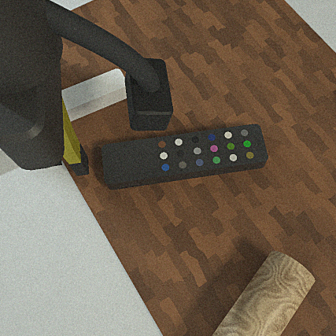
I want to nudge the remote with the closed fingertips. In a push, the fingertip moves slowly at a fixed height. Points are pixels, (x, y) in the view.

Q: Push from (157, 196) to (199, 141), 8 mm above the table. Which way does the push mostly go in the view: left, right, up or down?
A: up

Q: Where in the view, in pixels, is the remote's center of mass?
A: (184, 156)

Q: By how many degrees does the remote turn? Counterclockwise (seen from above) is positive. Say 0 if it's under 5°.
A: 0
